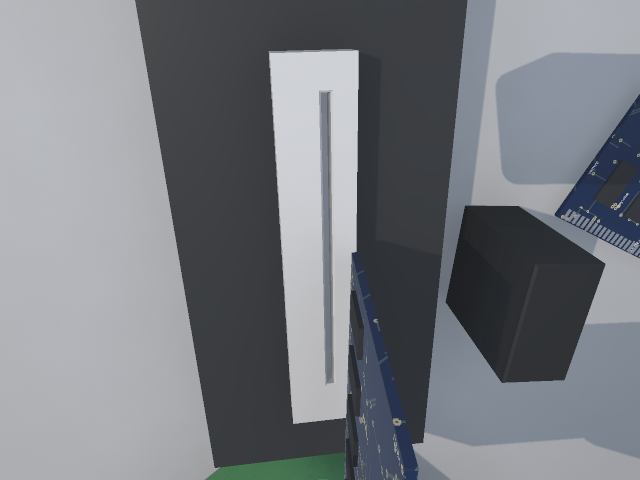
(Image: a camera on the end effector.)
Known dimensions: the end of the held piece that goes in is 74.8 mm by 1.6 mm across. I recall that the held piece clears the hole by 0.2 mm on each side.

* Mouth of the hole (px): [328, 259]
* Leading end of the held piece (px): [350, 382]
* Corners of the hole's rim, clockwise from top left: [321, 99], [330, 98], [334, 380], [327, 381]
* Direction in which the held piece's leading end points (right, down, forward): [-0.04, -0.39, 0.92]
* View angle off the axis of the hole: 28°
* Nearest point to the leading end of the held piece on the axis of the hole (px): [330, 265]
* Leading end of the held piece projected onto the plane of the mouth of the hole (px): [348, 374]
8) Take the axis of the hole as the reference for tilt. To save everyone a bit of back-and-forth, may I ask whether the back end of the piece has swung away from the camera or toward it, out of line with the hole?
Toward
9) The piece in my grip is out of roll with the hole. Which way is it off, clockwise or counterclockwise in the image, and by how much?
Clockwise, by 2°.
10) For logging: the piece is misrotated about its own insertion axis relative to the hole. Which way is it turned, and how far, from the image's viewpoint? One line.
clockwise 2 degrees
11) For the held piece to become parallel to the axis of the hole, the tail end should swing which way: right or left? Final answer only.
Right
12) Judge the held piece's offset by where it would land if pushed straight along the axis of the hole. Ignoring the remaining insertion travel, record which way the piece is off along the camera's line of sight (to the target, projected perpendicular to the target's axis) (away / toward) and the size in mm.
Away, 35.1 mm
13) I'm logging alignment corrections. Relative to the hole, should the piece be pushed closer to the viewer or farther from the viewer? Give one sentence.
It should be pushed closer to the viewer.
